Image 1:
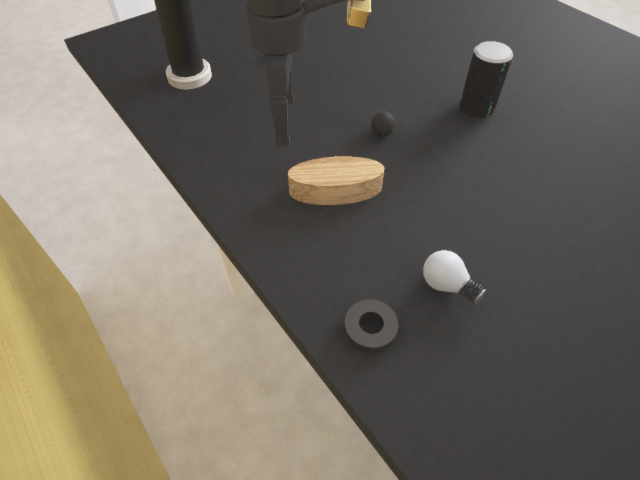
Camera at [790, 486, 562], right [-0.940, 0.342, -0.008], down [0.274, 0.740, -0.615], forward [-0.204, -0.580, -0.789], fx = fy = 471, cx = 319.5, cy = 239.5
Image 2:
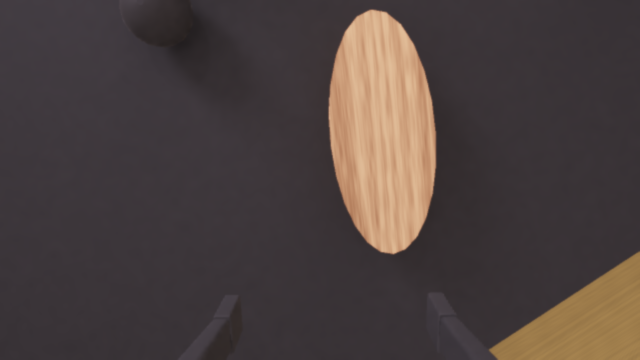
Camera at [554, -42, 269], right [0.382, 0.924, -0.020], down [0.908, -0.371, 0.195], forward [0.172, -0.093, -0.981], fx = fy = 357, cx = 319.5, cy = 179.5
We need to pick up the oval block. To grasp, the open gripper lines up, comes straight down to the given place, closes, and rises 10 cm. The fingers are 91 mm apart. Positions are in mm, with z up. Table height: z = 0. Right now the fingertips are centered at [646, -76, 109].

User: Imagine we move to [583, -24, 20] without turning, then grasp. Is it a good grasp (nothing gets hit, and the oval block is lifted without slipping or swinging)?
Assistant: Yes.

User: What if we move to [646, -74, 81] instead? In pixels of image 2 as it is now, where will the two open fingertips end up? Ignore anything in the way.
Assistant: [256, 285] and [415, 283]

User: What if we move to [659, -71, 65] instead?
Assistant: [274, 288] and [422, 286]

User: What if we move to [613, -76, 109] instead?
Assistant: [212, 254] and [403, 251]

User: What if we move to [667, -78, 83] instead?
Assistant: [263, 319] and [421, 318]
